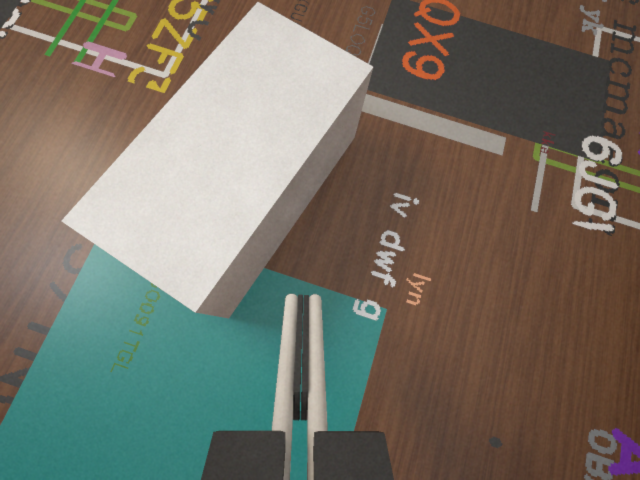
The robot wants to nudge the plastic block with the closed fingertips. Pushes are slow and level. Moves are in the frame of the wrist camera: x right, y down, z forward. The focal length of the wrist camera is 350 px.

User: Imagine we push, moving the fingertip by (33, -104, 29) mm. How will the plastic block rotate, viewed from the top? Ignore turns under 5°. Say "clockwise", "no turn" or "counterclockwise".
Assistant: no turn
